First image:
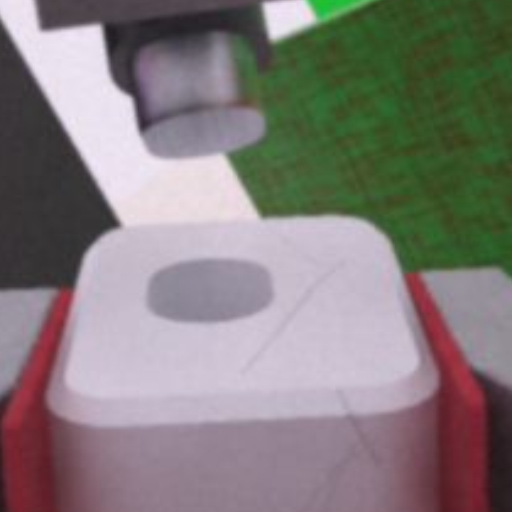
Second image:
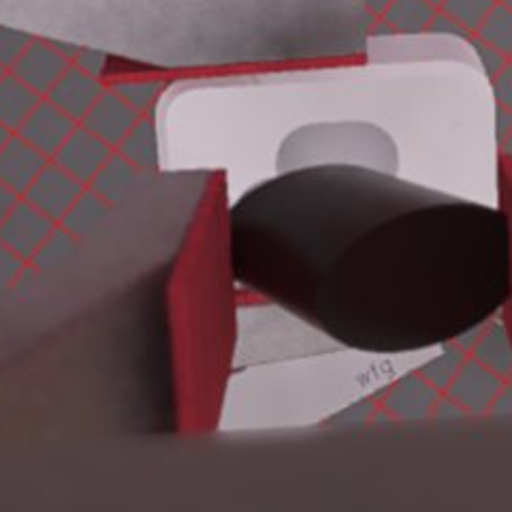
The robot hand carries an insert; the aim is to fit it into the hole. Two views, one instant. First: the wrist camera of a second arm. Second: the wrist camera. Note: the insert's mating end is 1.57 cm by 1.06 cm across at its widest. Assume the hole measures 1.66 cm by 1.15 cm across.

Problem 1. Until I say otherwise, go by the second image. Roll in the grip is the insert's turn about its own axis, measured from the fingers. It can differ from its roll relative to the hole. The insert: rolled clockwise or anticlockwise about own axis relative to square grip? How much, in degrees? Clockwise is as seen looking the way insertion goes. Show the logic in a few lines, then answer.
Across its tip, its midline runs from [283, 174] to [291, 256]
Square in the fingers, that would run from [285, 174] to [289, 256]
So it's rolled about 2° anticlockwise
So: 2° anticlockwise
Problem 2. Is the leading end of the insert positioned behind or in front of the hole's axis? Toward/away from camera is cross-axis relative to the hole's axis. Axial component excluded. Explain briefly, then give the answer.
The second image: tip at [287, 215], hole at [337, 162]
The first image: tip at [204, 135], hole at [210, 288]
Let g be the gap along the axis, d the offset away from the second image's camera, and s the offset to the right in the second image
s ≈ -6.0 mm
In the second image it looks 6.3 mm out along the axis: 0.36 g + 0.93 d + 0.05 s = 6.3
In the first image it looks 12.9 mm out along the axis: 0.94 g - 0.05 d + 0.35 s = 12.9
Solving: g = 16.0 mm, d = 0.9 mm
So: Behind
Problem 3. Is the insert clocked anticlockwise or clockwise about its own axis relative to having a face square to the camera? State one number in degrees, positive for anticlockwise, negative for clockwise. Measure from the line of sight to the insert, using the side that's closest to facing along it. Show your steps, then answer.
Across its tip, its midline runs from [283, 174] to [291, 256]
Square to the camera, that would run from [304, 176] to [270, 255]
So it's rolled about 33° anticlockwise
So: 33
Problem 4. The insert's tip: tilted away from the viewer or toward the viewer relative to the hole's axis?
Away
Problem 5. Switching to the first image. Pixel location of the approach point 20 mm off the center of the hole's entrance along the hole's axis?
[200, 75]
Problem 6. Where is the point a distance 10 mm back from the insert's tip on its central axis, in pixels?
[184, 25]
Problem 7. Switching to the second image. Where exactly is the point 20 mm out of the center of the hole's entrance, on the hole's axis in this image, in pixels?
[337, 224]
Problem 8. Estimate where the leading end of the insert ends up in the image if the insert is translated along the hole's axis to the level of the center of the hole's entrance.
[292, 167]
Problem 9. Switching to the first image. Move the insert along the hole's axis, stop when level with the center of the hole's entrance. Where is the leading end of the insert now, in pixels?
[212, 313]
